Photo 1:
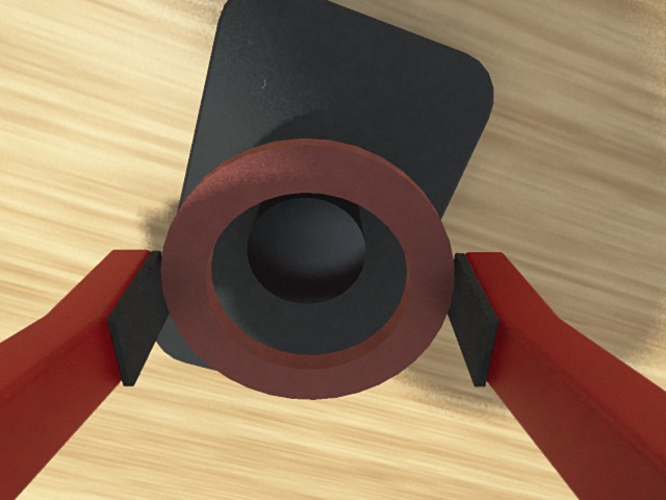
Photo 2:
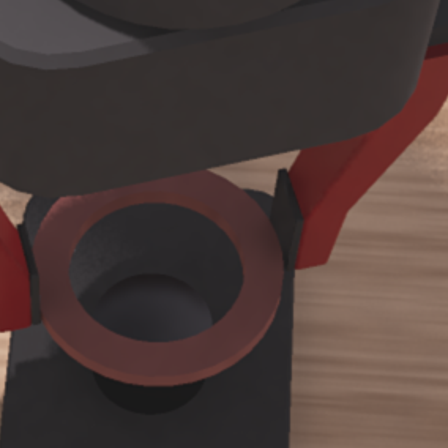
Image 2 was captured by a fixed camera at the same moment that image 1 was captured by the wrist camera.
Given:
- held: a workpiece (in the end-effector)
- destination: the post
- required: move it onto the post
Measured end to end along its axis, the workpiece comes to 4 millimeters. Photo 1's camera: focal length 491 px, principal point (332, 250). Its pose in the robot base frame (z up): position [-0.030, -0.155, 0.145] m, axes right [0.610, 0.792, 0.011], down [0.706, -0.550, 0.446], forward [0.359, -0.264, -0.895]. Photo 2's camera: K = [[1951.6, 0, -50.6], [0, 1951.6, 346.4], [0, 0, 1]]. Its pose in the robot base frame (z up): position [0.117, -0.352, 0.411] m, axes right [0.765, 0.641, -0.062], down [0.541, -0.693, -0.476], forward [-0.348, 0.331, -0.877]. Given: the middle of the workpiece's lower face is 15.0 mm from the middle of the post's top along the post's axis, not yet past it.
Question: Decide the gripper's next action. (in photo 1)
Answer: It's lined up and straight, so push it straight on.
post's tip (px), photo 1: (306, 253)
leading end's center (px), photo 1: (309, 277)
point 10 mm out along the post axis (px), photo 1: (304, 277)
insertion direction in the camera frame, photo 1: [-0.01, -0.45, 0.90]
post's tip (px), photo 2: (151, 325)
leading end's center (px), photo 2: (155, 276)
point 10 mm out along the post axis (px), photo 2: (153, 301)
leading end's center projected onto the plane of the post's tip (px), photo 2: (153, 312)
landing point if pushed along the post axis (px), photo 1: (311, 241)
